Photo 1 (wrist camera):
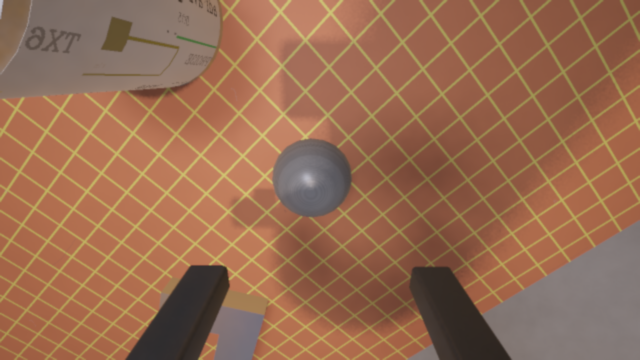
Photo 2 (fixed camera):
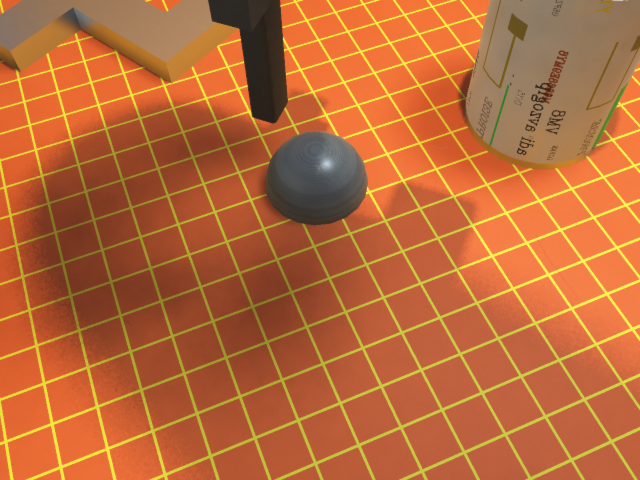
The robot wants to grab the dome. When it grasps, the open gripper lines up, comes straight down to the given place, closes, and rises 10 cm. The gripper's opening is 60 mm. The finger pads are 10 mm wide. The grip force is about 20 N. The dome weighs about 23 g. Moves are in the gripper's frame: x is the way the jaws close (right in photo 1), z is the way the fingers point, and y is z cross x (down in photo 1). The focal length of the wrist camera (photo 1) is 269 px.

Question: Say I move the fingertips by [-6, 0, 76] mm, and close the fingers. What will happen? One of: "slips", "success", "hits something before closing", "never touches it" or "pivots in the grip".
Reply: slips

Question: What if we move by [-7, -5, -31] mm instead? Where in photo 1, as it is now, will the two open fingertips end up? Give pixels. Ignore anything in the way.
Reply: [153, 353] and [424, 354]

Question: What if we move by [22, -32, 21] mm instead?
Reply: [297, 164] and [462, 165]

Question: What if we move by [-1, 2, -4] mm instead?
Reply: [223, 288] and [409, 289]
